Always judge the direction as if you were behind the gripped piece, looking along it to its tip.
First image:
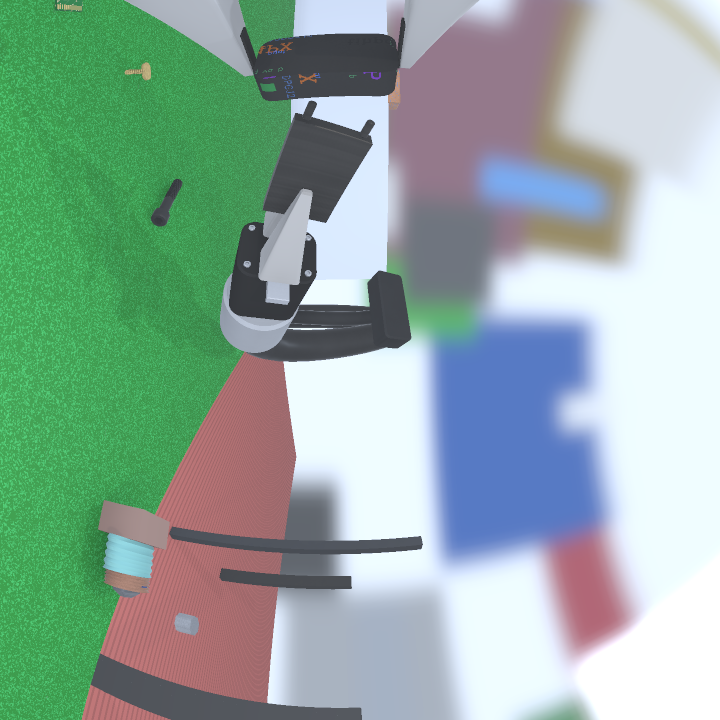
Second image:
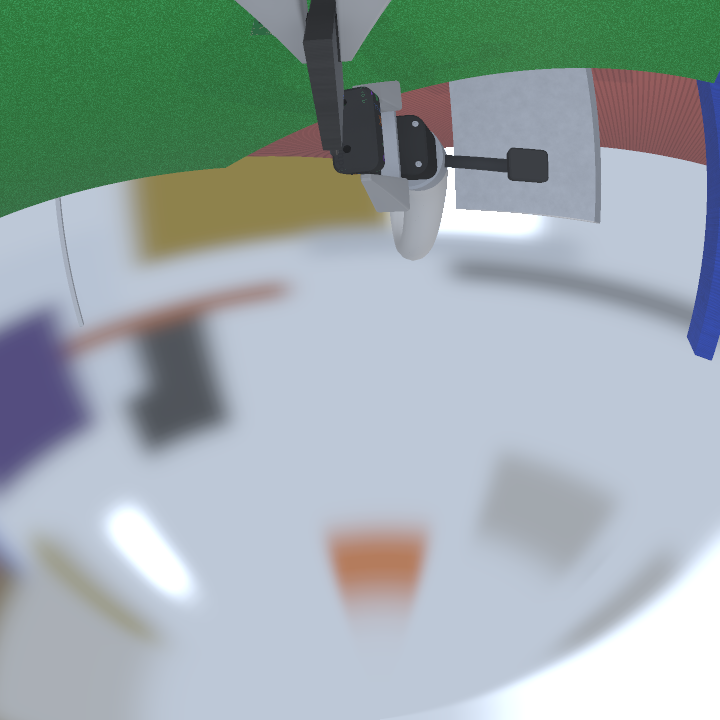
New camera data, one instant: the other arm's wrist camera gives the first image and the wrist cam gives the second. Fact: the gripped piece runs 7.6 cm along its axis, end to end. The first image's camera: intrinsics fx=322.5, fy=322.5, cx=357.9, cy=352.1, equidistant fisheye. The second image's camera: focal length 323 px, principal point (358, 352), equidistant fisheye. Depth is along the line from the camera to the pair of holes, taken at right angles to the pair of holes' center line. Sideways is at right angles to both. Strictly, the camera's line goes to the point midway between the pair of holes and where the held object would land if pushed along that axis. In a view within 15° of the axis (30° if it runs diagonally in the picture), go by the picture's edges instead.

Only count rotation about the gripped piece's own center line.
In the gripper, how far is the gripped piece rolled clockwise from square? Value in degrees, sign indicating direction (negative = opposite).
0

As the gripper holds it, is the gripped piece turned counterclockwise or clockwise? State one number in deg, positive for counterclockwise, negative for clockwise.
0
